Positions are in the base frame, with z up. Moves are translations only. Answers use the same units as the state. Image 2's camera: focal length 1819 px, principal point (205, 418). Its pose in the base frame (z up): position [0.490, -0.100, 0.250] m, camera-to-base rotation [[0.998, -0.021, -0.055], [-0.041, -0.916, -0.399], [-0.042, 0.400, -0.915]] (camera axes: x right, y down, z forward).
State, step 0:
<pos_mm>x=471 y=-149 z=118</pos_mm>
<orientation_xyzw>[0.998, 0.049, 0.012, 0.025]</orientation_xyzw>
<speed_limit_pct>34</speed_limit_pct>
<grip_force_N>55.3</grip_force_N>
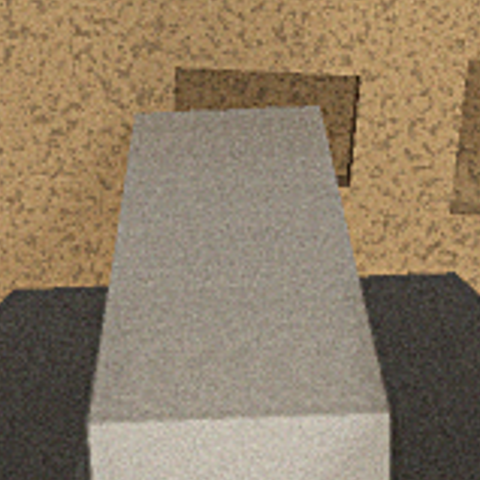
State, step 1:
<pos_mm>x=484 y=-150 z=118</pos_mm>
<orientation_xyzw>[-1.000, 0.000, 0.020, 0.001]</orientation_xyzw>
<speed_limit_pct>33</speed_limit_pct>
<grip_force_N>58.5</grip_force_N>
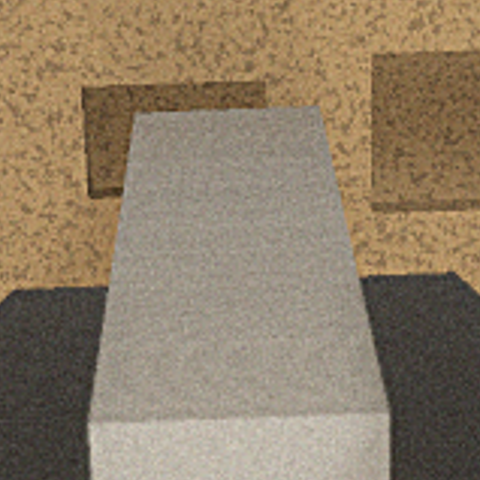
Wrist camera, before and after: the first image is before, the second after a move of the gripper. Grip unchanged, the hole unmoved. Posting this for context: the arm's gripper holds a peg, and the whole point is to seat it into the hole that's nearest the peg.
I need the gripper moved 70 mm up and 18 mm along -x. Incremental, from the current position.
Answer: x=-18 y=0 z=70
